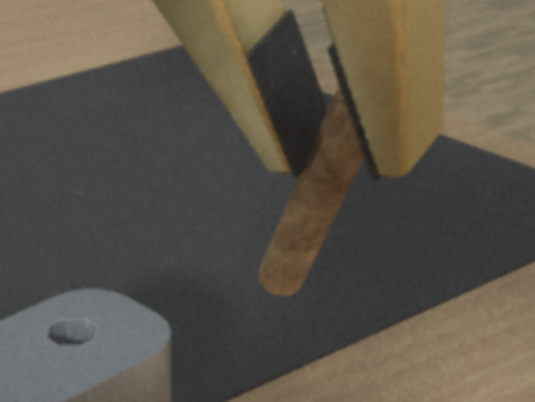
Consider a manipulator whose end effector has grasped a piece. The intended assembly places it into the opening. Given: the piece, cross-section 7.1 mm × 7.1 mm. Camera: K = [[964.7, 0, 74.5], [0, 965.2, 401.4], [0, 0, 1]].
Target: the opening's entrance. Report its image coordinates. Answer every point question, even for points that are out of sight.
(71,331)

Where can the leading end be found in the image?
(278,280)

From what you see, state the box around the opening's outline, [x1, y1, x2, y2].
[47, 318, 96, 344]

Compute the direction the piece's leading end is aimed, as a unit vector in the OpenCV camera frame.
[-0.16, 0.61, 0.78]

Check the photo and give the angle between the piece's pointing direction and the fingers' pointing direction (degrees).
38.0

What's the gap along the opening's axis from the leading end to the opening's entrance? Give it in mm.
2.8 mm

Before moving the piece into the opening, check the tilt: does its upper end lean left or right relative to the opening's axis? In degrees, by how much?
13.9 degrees right

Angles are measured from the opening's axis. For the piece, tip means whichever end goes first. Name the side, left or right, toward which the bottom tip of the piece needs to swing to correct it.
right

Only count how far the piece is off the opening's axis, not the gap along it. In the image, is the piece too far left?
No

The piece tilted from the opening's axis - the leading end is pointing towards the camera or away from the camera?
away

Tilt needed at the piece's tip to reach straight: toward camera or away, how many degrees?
Toward, 14.4°

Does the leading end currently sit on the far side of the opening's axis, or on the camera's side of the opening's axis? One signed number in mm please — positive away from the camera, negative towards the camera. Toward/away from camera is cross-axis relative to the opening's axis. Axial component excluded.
11.5

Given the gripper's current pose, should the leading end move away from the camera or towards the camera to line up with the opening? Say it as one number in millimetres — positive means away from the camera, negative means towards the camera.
-11.5

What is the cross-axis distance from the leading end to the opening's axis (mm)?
36.8
